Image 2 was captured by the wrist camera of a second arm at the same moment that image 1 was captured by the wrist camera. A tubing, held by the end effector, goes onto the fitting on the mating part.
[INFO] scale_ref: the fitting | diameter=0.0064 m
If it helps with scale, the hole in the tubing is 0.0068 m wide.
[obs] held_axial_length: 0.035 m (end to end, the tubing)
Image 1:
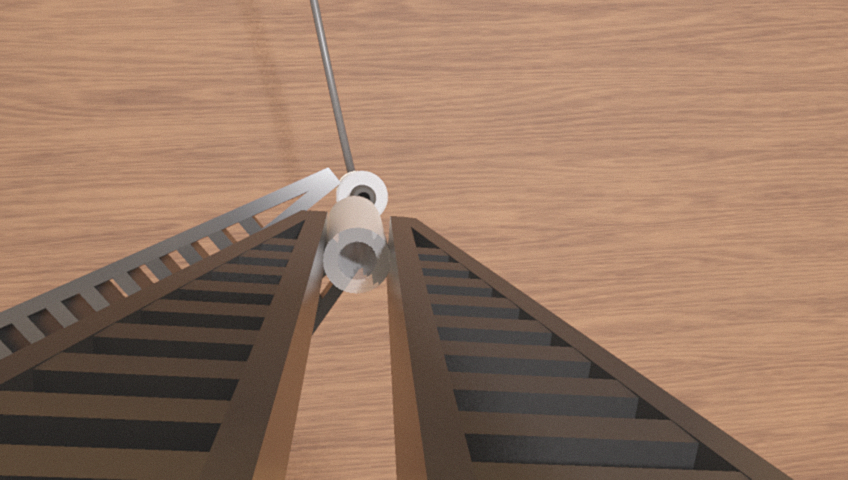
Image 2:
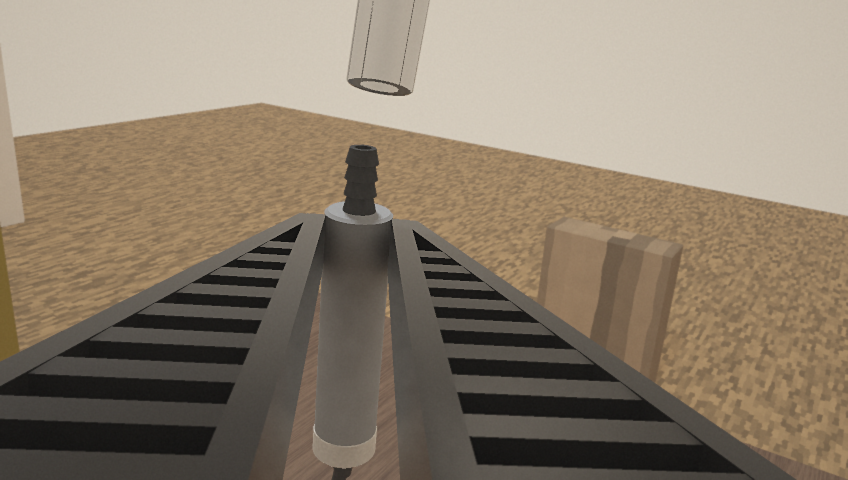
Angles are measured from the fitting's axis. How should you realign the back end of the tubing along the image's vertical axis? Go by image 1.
Tilt it up
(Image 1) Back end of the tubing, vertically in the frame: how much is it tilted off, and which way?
7.0°, down
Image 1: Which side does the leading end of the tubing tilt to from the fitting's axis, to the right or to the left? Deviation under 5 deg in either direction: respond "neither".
neither
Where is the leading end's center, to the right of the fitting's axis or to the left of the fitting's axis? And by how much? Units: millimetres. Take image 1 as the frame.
2.5 mm left
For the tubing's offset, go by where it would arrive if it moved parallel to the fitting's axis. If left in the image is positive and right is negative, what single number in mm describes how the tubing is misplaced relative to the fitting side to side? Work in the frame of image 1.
+2.5 mm
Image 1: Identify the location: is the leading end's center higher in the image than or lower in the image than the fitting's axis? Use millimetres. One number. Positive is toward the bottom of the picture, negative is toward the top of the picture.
4.8
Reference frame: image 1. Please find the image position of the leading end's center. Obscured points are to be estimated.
x=354, y=222
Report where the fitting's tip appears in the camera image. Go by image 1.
x=363, y=198
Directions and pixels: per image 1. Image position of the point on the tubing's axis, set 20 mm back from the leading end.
x=355, y=241
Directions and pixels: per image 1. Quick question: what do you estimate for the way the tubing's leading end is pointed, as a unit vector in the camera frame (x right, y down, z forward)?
[-0.11, -0.21, 0.97]
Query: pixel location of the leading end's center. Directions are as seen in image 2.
x=379, y=86
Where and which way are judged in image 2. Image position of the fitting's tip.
x=363, y=147
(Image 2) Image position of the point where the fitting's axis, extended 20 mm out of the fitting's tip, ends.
x=370, y=35
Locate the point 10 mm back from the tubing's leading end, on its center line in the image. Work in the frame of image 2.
x=389, y=27
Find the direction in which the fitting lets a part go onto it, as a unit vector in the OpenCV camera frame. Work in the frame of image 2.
[-0.09, 0.94, 0.34]
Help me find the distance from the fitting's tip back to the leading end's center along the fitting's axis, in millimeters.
12.0
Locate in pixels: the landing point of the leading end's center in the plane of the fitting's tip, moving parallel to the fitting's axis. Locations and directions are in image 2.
x=374, y=154
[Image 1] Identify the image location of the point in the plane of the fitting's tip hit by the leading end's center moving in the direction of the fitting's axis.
x=353, y=218
